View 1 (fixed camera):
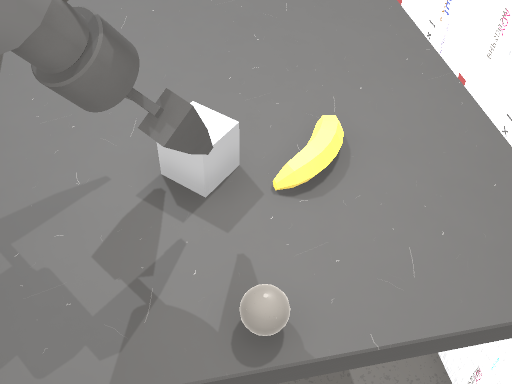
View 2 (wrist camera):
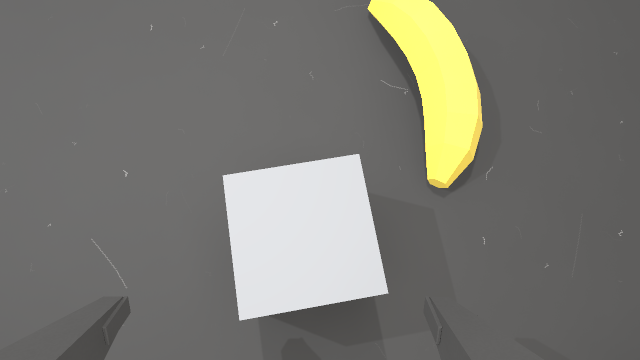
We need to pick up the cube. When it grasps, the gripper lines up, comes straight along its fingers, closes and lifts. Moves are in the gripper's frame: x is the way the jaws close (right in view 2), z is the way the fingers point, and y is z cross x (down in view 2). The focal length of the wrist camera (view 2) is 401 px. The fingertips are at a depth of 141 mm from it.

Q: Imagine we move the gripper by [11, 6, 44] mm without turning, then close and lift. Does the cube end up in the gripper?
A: Yes.
